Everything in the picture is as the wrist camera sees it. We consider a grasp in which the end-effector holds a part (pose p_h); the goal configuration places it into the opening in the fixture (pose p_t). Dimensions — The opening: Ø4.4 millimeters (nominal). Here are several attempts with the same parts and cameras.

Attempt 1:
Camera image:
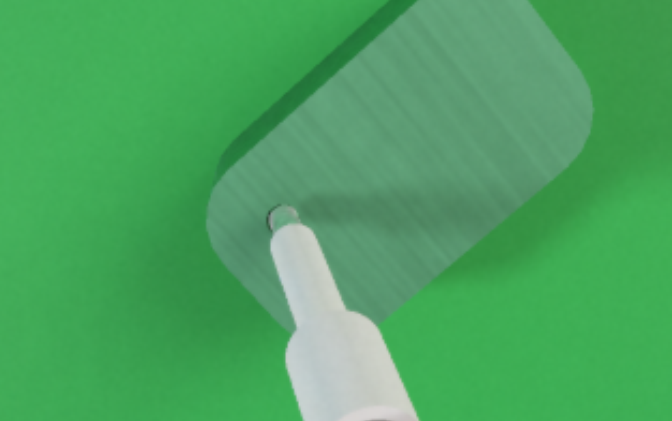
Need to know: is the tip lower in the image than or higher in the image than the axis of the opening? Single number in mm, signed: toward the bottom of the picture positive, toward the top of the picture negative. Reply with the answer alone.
-1.1
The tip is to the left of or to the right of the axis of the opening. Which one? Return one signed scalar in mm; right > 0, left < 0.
0.1
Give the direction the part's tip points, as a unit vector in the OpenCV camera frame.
[-0.23, -0.57, 0.79]

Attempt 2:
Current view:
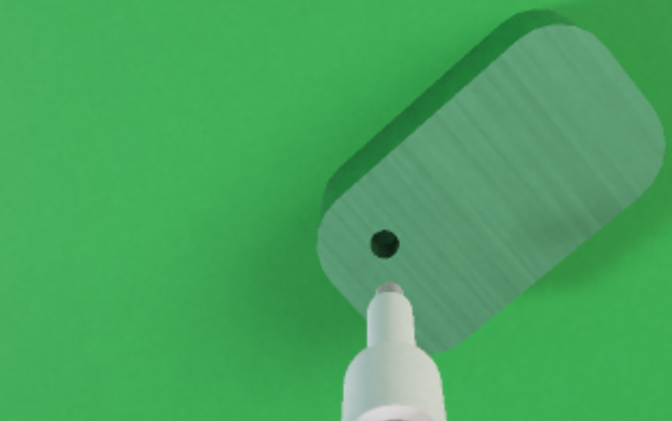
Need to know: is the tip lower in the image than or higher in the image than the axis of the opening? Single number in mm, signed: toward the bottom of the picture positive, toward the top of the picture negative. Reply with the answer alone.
2.0
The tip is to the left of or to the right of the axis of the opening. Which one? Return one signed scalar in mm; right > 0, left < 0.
0.3
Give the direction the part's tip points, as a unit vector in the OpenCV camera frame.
[-0.02, -0.41, 0.91]

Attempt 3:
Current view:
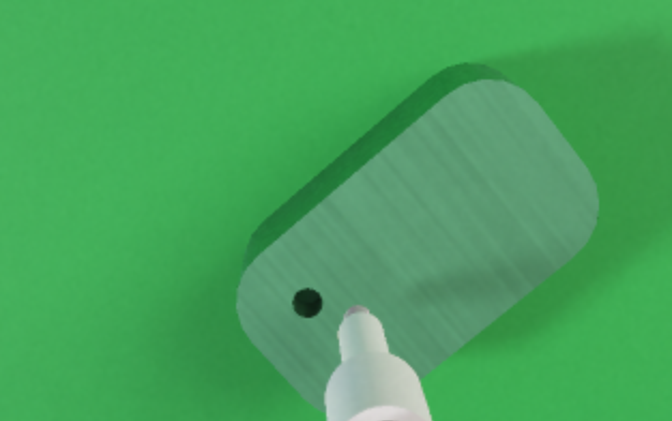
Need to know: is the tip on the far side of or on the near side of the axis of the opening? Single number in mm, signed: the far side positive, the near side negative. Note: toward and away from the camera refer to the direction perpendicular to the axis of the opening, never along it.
0.3
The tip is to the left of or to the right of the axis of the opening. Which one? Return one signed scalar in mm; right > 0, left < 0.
6.9
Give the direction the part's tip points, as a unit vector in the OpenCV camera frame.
[-0.08, -0.36, 0.93]

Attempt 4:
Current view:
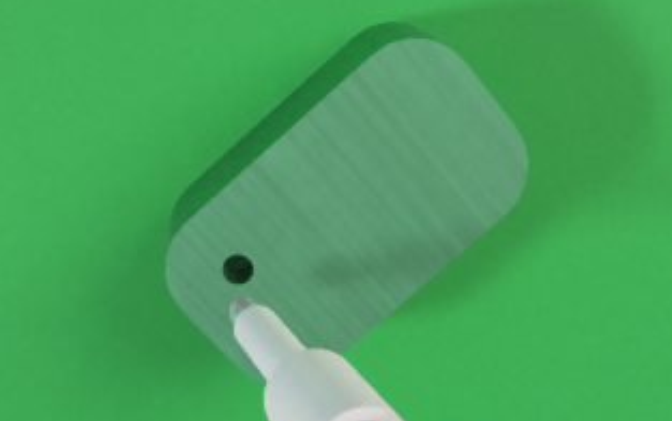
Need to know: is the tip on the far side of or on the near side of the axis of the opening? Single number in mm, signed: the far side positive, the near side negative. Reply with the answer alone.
2.9
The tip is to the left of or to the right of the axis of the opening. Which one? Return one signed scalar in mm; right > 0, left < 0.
0.2
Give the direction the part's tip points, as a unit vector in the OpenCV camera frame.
[-0.32, -0.37, 0.87]

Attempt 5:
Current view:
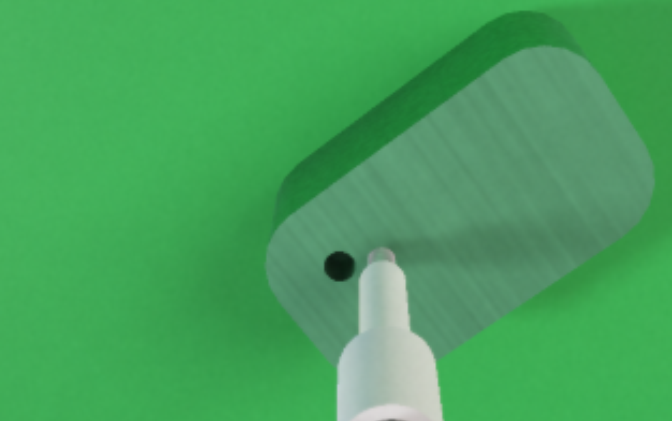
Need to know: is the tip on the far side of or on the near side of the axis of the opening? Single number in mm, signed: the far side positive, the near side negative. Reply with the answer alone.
-1.7
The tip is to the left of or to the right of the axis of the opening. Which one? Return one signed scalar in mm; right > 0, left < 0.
5.7
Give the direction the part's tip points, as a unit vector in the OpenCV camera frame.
[-0.03, -0.49, 0.87]

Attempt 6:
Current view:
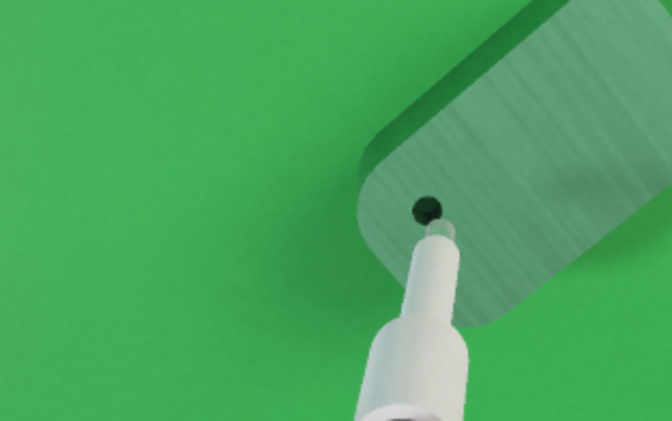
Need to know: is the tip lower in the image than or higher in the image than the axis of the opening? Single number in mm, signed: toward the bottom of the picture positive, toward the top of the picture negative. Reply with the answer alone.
-0.9
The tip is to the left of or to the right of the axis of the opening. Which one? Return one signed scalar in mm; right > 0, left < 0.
1.0
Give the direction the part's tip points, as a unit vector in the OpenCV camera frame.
[0.10, -0.55, 0.83]

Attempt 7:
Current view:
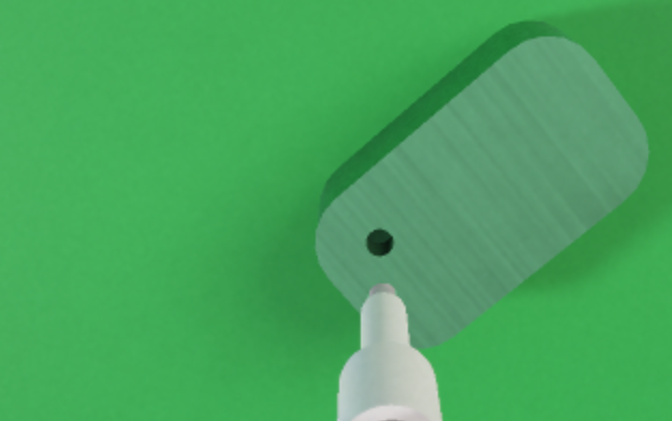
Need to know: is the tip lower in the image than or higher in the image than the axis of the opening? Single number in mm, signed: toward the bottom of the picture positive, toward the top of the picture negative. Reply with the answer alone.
0.0
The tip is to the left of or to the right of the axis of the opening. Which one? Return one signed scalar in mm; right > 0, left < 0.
0.0
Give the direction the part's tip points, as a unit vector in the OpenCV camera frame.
[-0.03, -0.41, 0.91]

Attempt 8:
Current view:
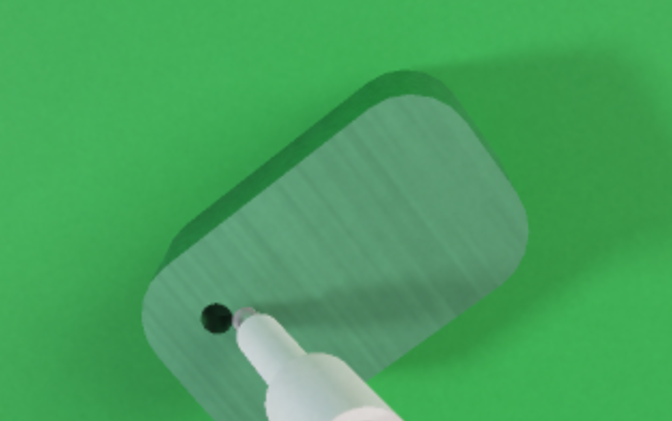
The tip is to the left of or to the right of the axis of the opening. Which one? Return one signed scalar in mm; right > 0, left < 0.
3.9
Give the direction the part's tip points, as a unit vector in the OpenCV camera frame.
[-0.32, -0.35, 0.88]
